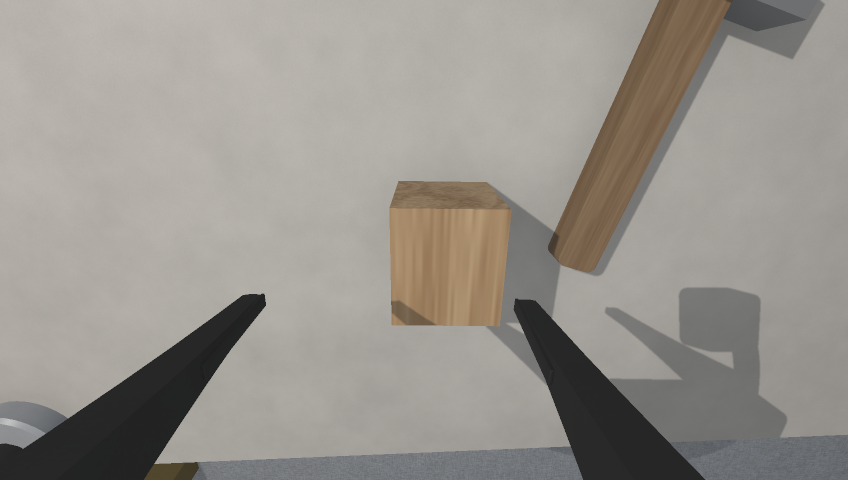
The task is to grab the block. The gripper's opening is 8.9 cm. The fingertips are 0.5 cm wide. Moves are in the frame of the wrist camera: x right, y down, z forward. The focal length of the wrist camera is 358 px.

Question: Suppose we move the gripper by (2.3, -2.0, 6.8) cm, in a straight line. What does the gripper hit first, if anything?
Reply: Nothing

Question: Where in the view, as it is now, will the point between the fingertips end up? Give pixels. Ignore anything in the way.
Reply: (443, 243)

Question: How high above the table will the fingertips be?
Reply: 5.5 cm
